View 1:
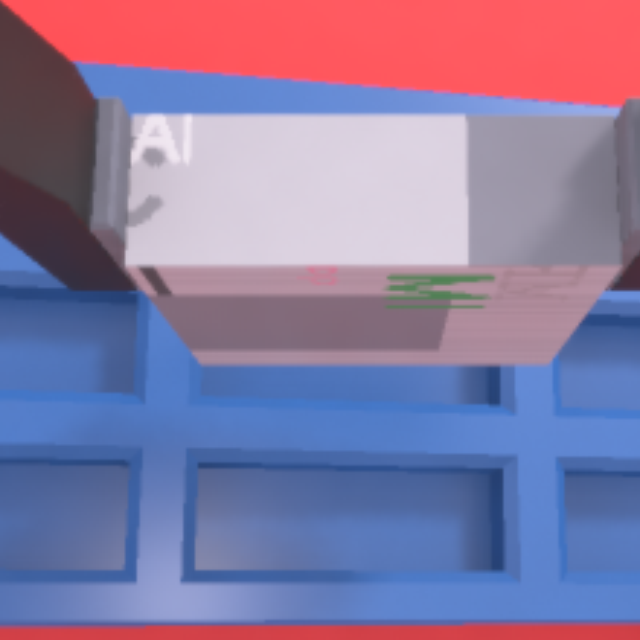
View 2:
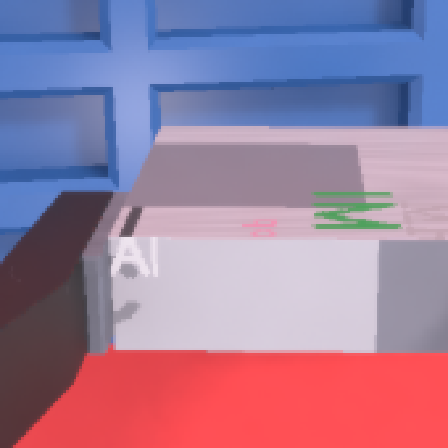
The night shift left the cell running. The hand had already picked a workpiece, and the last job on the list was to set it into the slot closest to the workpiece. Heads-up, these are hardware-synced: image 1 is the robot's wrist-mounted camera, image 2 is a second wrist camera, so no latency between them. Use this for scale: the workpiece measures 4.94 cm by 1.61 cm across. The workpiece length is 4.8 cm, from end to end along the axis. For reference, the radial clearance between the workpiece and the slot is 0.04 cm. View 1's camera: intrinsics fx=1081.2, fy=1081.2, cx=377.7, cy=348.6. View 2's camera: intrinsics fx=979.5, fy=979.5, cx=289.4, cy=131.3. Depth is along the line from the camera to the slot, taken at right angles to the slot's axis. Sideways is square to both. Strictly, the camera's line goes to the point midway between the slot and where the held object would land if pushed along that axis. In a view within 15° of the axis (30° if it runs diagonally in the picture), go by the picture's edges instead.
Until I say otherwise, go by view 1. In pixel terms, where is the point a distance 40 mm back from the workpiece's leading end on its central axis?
[373, 215]
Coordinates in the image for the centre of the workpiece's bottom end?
[374, 310]
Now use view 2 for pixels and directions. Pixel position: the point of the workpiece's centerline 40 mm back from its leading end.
[303, 270]
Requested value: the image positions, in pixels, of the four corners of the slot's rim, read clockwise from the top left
[159, 94], [413, 84], [409, 164], [163, 177]
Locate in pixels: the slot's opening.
[288, 130]
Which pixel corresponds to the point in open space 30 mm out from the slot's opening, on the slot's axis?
[317, 181]
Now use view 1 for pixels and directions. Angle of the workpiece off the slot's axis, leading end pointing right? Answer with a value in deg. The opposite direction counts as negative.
10
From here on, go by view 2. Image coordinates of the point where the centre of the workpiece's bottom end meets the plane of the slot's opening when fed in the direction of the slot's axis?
[282, 131]
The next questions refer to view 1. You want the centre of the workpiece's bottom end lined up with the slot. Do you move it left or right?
Right
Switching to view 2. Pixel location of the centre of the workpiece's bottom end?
[304, 171]
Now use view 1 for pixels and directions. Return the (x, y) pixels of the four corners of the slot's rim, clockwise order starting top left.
[204, 291], [501, 306], [504, 403], [201, 393]
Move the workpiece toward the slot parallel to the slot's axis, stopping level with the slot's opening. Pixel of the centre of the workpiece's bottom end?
[349, 348]
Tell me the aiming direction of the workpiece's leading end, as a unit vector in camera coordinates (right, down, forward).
[0.00, 0.22, 0.98]
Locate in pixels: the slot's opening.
[356, 348]
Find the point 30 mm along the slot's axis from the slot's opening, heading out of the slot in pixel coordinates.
[390, 300]
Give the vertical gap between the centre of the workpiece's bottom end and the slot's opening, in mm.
24.2 mm
